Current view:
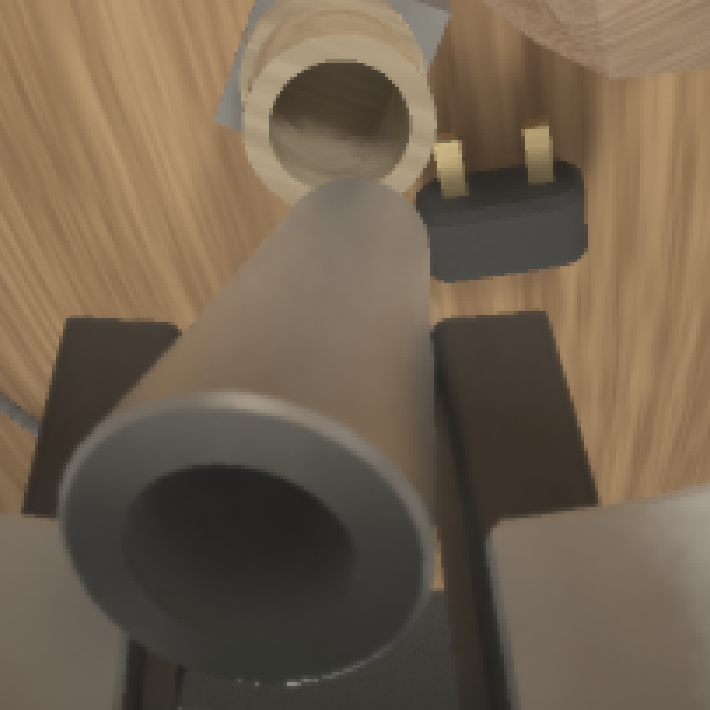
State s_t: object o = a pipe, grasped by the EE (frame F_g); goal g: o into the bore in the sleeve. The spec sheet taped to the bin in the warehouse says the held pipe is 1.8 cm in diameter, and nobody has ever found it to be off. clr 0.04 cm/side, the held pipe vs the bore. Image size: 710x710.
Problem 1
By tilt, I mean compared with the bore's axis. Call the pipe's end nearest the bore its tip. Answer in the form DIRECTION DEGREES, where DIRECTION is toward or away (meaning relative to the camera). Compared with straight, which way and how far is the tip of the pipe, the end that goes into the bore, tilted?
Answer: away 14

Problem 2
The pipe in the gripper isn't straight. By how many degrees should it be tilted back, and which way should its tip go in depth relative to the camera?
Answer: 14°, tip toward the camera

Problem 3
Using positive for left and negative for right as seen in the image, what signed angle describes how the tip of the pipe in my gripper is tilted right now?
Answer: -6°

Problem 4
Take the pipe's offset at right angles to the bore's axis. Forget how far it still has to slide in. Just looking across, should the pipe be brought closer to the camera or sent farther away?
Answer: closer
